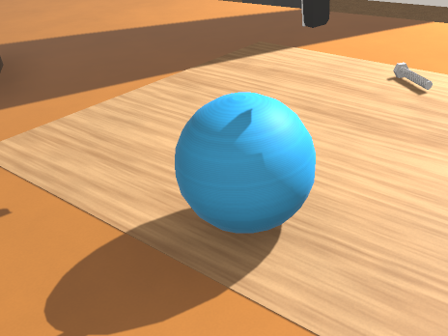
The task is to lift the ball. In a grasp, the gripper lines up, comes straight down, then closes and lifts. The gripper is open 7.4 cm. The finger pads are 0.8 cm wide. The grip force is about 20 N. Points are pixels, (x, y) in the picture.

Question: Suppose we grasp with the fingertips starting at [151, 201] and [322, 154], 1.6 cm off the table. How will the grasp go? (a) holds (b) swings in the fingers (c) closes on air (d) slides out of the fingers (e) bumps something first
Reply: a
